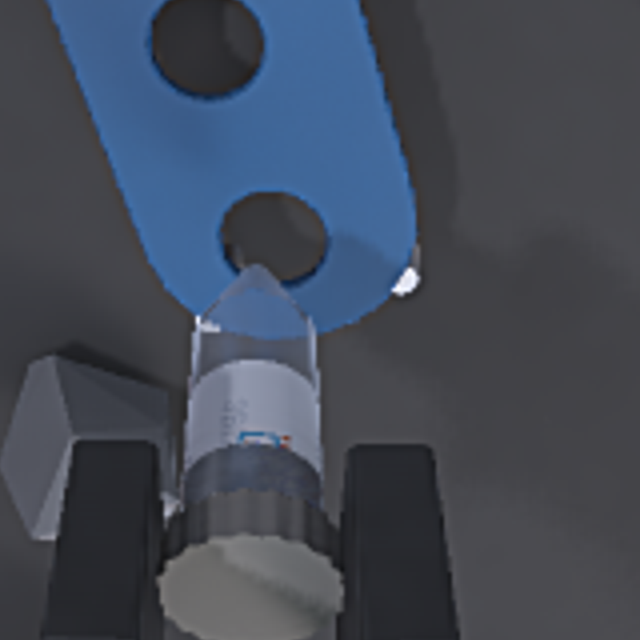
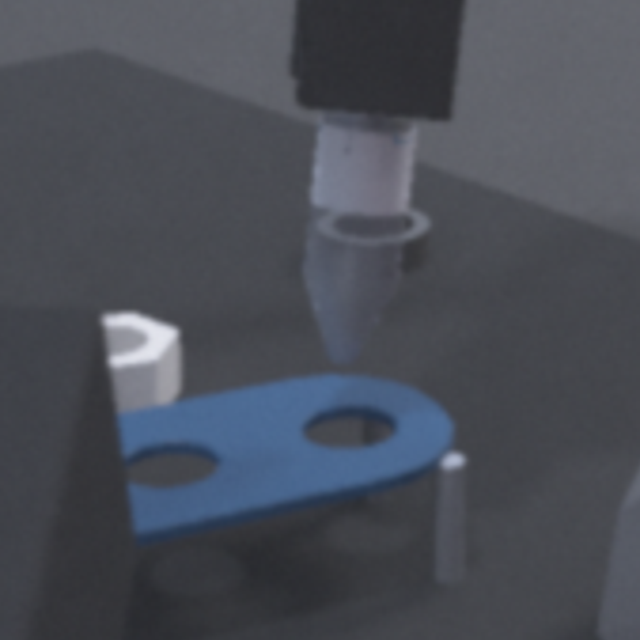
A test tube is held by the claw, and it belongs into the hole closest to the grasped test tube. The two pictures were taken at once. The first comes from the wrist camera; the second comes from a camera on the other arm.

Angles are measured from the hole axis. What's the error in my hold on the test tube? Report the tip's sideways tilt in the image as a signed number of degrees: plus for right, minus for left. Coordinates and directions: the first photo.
-7.5°
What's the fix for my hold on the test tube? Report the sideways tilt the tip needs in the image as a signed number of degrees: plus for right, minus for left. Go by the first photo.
7.5°
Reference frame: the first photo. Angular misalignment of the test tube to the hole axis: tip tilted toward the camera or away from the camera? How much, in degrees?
6.0 degrees toward
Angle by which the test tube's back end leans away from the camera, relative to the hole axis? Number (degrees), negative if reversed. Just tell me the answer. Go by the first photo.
6.0
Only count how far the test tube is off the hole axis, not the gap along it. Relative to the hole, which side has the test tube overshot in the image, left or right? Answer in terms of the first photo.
Left
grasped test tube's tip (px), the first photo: (255, 275)
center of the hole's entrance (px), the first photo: (272, 241)
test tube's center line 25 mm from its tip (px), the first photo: (253, 395)
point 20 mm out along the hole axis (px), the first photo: (256, 308)
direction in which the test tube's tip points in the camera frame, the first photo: [0.00, -0.62, 0.78]
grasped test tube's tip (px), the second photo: (342, 360)
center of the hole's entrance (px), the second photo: (349, 426)
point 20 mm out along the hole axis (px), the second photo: (347, 319)
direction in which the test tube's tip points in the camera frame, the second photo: [-0.12, 0.98, 0.15]
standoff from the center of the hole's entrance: 12.9 mm
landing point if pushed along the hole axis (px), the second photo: (342, 428)
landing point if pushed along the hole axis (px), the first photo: (266, 234)
